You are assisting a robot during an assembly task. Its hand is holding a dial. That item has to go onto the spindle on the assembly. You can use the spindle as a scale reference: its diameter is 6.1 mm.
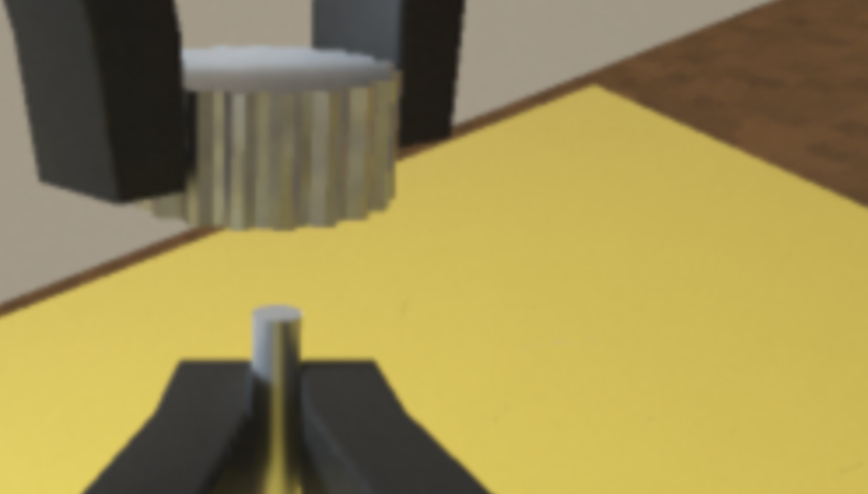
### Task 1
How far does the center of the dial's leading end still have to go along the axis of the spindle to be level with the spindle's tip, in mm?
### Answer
14 mm

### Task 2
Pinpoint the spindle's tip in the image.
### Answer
(276, 313)

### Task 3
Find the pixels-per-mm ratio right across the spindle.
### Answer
8.2

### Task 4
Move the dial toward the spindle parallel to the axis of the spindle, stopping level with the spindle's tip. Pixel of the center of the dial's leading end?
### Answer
(260, 305)

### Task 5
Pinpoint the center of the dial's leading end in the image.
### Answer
(259, 194)

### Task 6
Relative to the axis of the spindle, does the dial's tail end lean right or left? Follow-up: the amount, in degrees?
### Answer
1.1 degrees right

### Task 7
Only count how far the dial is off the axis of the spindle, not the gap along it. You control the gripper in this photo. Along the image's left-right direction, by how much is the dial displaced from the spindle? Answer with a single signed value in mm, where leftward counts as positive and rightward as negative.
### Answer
+2 mm

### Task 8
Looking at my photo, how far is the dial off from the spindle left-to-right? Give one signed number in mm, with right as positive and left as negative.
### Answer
-2 mm

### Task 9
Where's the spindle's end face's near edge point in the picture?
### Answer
(277, 321)

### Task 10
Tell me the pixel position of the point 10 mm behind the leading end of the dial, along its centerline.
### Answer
(261, 111)

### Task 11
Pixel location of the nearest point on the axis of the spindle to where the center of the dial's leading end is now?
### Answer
(277, 199)

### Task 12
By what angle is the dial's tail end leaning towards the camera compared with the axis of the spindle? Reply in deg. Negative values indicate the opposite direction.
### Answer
0.7

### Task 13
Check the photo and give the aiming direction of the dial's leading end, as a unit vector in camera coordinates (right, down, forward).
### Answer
[-0.01, 0.93, 0.36]

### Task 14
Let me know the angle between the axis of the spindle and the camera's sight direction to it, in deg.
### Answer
71.1
